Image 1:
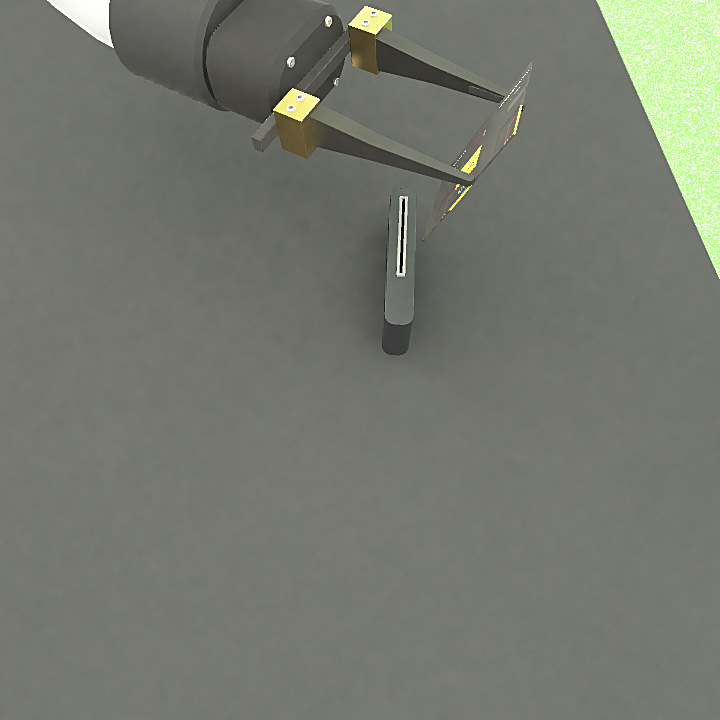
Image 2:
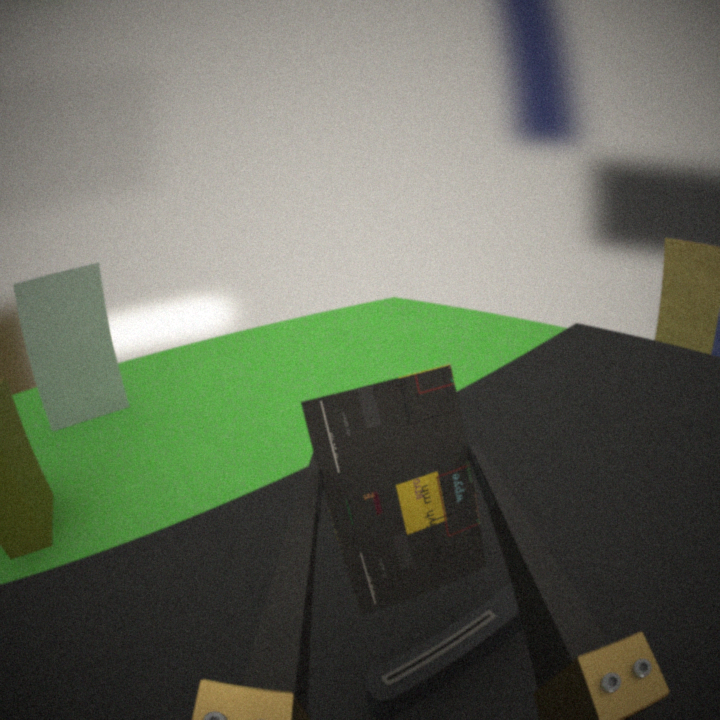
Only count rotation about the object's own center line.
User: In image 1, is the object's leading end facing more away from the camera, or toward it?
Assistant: away
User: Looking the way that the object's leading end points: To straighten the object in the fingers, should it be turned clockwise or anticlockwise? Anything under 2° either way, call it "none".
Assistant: clockwise
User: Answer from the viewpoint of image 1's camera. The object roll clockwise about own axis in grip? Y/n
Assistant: no
